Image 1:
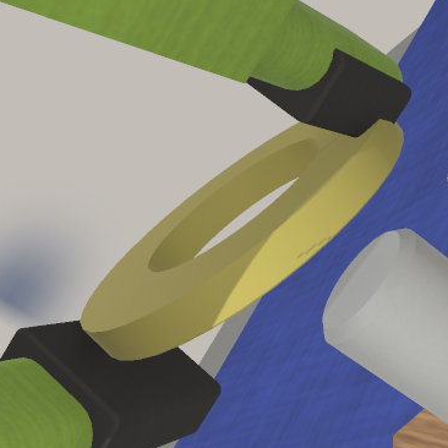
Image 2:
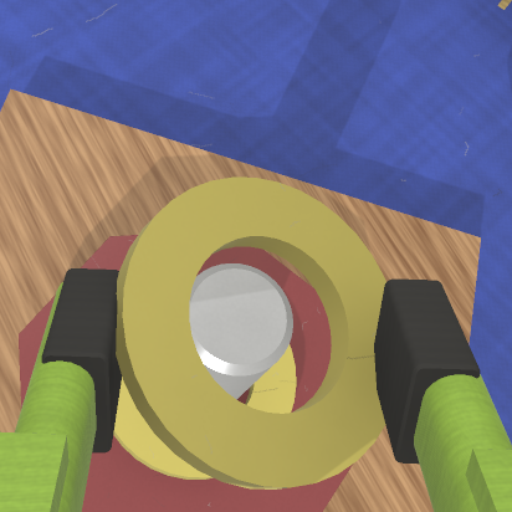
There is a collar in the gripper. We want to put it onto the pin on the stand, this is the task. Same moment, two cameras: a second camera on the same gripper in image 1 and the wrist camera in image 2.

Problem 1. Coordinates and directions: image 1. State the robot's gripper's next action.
Tilt the collar's rear end 13.9° down in the image and 4.5° away from the camera, pivoting on its leading end. Move the collar 0.3 cm up in the image and 0.9 cm away from the camera. Then guide it straight on.
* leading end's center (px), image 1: (258, 229)
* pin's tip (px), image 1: (360, 278)
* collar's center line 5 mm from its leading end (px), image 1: (238, 206)
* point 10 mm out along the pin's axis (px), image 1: (317, 247)
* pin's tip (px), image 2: (238, 315)
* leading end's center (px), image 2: (256, 329)
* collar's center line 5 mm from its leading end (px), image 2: (269, 322)
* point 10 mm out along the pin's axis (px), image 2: (248, 301)
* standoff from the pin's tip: 2.2 cm
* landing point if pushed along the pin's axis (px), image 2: (233, 357)
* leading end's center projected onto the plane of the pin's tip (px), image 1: (361, 303)

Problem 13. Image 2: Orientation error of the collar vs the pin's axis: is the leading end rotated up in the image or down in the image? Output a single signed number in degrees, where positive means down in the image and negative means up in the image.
-1.0
